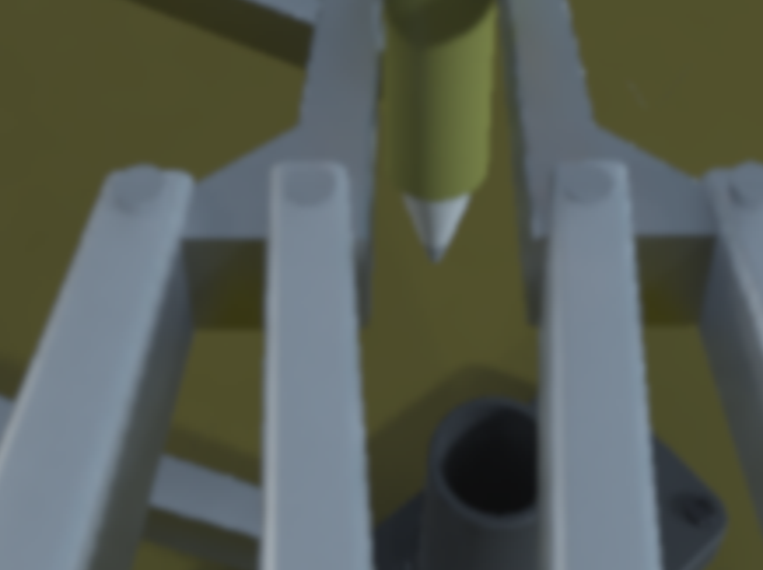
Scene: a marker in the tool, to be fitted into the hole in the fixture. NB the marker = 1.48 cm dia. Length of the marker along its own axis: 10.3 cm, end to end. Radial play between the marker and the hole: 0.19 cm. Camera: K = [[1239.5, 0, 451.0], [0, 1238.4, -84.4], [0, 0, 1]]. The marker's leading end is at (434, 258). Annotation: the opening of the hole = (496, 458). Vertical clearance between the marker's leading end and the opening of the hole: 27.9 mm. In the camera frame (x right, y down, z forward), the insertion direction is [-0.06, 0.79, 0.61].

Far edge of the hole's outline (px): (501, 404)
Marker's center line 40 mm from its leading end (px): (437, 62)
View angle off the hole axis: 29°
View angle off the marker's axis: 40°
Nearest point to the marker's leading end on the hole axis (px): (512, 356)
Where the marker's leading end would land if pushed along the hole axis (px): (426, 362)
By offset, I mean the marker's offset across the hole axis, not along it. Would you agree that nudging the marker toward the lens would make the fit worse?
No
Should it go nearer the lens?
Yes
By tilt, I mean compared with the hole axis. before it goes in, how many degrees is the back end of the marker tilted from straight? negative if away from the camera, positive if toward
-3°
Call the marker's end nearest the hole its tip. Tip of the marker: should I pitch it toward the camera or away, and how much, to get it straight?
Away, 3°
